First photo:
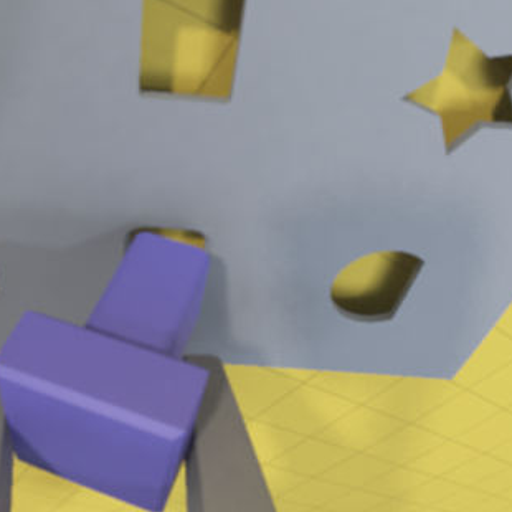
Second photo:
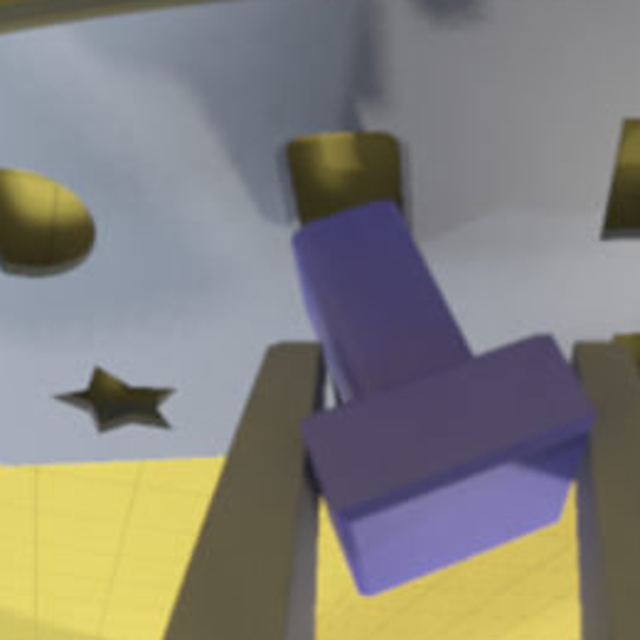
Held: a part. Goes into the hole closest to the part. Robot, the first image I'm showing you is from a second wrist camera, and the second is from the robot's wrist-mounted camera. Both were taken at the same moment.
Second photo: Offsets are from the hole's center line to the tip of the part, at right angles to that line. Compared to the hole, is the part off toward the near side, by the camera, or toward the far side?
Toward the far side, 4.2 mm.

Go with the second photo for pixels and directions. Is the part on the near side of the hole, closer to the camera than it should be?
No

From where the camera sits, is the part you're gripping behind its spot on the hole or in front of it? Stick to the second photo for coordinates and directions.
Behind

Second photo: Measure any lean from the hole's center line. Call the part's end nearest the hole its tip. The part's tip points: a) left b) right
a

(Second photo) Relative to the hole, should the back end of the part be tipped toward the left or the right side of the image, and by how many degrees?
Toward the left side, 19 degrees
